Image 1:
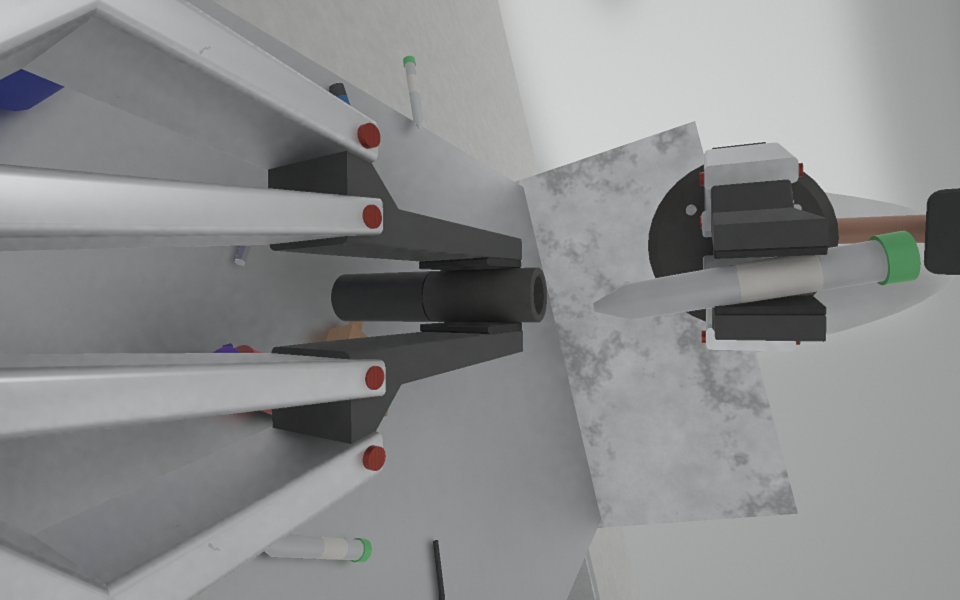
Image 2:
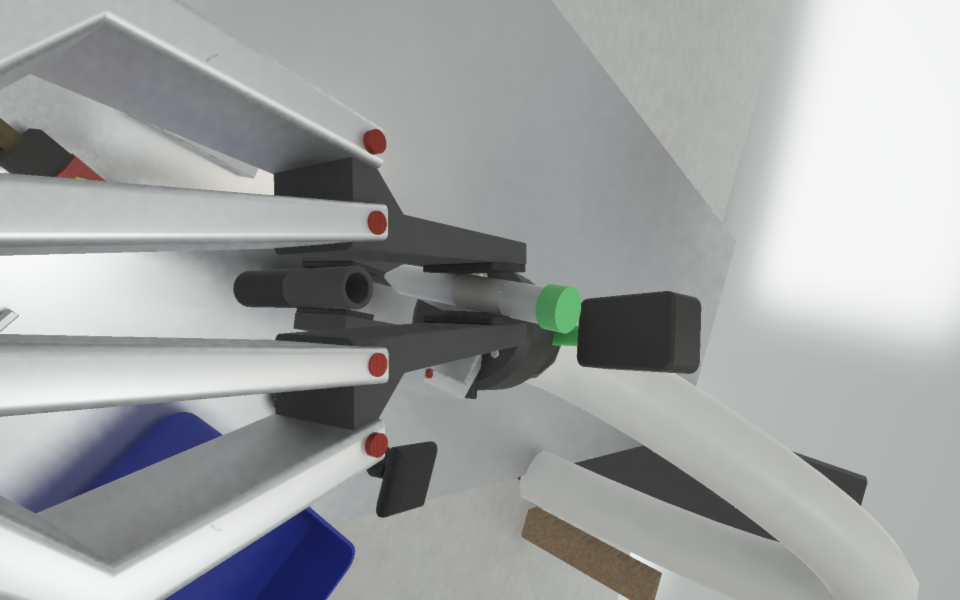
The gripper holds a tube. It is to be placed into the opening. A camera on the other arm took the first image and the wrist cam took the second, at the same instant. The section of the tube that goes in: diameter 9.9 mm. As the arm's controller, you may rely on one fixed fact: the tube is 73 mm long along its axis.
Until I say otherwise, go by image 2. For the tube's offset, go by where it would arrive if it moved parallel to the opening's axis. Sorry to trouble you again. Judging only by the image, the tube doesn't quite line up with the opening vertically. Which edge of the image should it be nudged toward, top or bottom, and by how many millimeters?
Bottom, 3.8 mm
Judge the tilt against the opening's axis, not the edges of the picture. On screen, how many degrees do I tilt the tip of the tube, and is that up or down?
8°, down
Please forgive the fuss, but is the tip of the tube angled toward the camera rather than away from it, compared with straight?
No
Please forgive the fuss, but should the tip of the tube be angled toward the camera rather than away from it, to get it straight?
Yes
